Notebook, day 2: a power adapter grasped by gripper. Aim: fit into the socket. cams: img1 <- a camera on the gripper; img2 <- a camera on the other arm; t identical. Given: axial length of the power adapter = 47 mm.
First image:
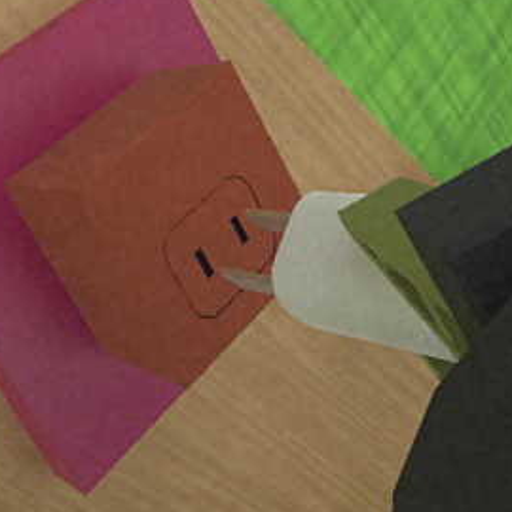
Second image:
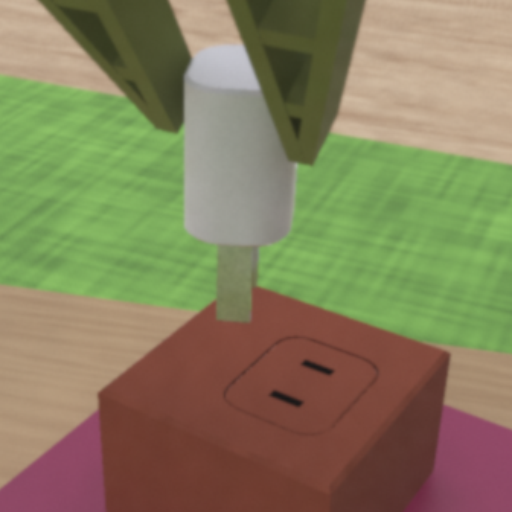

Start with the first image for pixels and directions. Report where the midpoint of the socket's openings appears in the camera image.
(222, 246)

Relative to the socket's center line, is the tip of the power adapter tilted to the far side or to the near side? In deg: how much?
1° to the near side

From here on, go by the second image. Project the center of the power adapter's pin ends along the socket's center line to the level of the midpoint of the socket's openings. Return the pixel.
(235, 390)

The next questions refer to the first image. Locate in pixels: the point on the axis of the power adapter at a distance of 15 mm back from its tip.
(301, 256)

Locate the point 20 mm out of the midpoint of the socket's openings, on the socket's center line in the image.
(288, 256)

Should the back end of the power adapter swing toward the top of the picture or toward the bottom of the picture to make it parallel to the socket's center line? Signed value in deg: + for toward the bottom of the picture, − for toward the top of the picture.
0

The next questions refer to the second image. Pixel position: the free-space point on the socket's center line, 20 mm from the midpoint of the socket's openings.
(307, 299)

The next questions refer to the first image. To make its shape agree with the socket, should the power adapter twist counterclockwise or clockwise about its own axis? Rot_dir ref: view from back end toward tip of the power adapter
Clockwise

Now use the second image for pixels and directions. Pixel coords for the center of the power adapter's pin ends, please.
(237, 302)

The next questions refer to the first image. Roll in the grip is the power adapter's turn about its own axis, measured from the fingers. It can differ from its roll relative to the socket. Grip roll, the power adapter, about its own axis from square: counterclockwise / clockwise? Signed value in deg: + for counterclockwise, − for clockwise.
22

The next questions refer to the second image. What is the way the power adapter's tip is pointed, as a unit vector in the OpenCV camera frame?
[0.00, 0.85, 0.53]

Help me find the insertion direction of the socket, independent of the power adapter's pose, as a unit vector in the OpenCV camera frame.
[0.01, 0.85, 0.53]

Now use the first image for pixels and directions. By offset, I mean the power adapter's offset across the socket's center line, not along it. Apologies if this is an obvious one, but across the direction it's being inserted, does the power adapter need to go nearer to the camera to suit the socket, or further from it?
further

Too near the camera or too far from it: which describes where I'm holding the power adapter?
Too near the camera.

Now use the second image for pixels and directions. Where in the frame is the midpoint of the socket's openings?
(302, 382)

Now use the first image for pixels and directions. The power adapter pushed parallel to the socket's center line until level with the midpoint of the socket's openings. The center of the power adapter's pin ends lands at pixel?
(174, 237)

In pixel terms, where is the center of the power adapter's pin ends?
(241, 247)

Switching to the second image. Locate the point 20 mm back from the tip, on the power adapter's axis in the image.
(240, 209)
